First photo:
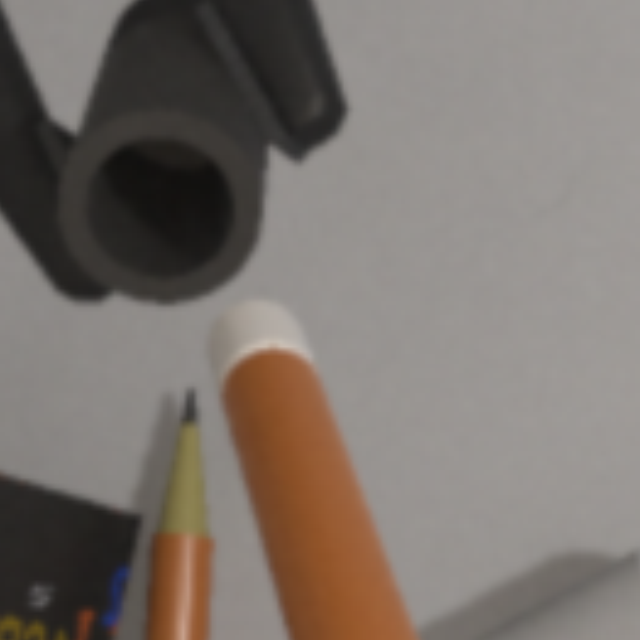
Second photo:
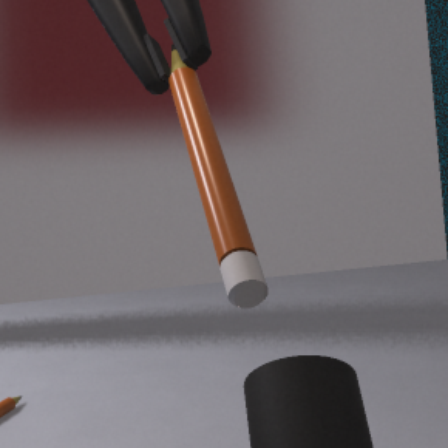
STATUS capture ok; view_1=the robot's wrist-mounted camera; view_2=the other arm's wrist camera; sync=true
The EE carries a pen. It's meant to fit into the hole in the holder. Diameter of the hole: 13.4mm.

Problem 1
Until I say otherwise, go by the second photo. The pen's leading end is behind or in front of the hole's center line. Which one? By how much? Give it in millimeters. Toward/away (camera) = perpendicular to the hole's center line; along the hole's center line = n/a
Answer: Behind, 7.3 mm
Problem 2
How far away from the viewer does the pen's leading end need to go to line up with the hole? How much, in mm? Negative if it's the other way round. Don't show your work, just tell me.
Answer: -7.3
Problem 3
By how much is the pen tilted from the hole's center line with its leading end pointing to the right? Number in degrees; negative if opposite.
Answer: 7.6
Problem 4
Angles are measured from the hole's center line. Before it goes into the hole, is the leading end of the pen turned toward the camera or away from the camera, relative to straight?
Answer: toward
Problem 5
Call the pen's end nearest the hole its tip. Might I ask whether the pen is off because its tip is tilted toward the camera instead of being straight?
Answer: Yes
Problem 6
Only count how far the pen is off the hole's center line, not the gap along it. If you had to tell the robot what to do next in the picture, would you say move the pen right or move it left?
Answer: I'd say move it right.
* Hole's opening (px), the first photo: [159, 208]
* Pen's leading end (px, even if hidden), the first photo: [253, 339]
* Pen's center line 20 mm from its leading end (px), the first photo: [293, 460]
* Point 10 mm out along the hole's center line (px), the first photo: [151, 247]
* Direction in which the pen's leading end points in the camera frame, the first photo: [-0.03, -0.25, 0.97]
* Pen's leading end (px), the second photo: [249, 298]
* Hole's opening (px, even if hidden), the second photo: [299, 382]
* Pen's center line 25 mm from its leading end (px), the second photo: [222, 208]
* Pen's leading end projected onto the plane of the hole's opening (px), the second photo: [263, 405]
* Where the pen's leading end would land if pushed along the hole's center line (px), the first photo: [261, 248]
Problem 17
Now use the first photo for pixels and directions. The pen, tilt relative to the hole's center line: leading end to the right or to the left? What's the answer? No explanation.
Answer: Left
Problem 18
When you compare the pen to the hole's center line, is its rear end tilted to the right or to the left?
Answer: Right
